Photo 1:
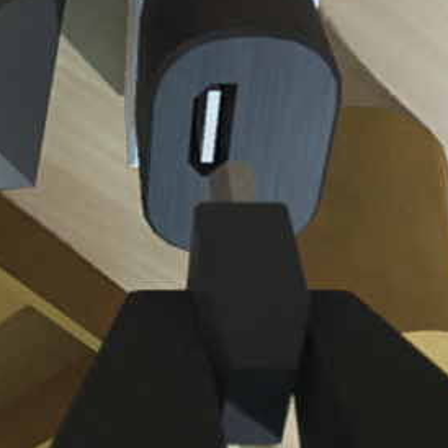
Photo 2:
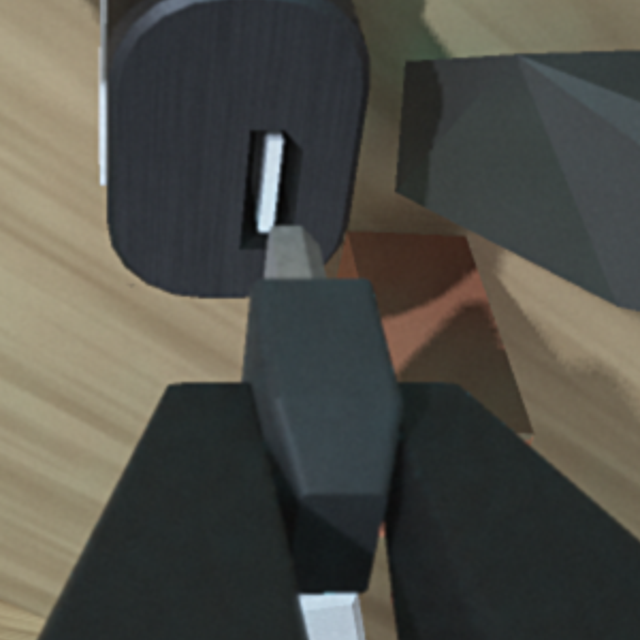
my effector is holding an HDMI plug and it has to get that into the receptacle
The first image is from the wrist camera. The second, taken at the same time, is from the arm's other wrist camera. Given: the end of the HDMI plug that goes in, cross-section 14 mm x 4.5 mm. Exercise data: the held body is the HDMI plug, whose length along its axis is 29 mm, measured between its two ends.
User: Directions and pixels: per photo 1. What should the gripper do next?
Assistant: It's lined up and straight, so slide it straight in.
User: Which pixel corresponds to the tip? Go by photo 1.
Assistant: (223, 207)
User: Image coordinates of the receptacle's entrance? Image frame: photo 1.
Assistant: (211, 131)
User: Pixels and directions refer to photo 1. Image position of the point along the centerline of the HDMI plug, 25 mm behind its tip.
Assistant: (251, 378)
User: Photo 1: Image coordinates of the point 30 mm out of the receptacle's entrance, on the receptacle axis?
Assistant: (241, 306)
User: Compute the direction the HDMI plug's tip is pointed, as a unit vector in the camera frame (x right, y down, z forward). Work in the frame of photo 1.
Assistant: [-0.01, -0.62, 0.79]
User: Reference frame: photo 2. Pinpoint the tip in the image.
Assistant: (287, 285)
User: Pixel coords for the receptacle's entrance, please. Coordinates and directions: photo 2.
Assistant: (271, 192)
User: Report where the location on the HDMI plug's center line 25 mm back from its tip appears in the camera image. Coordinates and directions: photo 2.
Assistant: (328, 507)
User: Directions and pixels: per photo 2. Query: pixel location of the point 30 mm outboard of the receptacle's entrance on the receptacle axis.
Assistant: (310, 420)
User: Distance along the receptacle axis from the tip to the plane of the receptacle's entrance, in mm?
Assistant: 14.1 mm
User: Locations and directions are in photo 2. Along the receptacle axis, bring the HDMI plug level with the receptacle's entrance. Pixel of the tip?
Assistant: (271, 189)
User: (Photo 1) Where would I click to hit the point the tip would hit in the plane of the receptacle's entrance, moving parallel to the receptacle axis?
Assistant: (211, 133)
